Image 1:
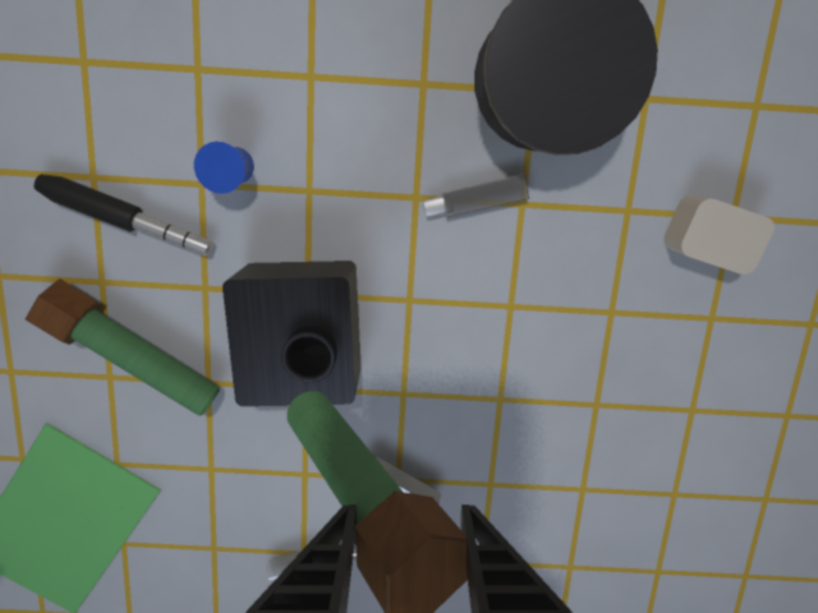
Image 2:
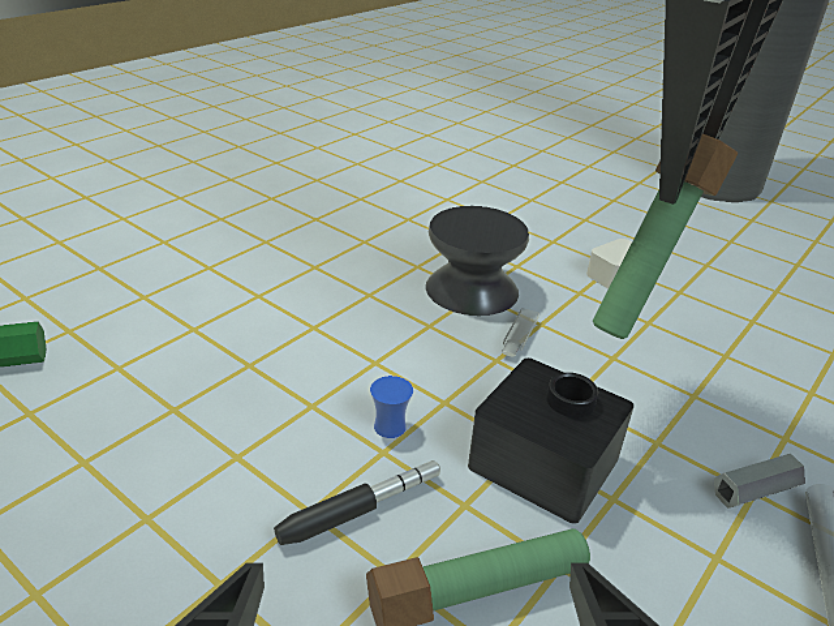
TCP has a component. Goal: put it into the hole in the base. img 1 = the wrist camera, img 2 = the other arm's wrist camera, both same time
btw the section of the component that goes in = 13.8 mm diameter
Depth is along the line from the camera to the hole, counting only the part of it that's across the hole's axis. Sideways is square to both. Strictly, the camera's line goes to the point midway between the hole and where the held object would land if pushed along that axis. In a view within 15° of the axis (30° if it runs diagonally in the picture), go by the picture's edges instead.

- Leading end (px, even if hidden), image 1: [307, 409]
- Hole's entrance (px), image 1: [308, 358]
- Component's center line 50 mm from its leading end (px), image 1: [379, 508]
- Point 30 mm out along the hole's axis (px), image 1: [291, 394]
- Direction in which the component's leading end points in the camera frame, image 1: [-0.48, -0.33, 0.81]
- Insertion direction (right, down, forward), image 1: [0.00, -0.27, 0.96]
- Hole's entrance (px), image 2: [574, 387]
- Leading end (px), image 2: [608, 331]
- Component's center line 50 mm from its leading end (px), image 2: [674, 204]
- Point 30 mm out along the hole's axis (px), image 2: [588, 323]
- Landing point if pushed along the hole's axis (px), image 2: [594, 389]
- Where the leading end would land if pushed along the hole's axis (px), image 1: [320, 375]

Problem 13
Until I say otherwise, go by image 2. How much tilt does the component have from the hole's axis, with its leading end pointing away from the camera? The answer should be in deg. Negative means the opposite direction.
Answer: -27

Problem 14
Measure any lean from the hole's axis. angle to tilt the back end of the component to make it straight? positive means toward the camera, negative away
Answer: +27°

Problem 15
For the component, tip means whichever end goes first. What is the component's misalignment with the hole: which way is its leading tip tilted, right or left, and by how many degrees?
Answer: Left, 13 degrees

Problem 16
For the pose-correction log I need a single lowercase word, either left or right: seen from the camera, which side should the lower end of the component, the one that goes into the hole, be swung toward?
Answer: right
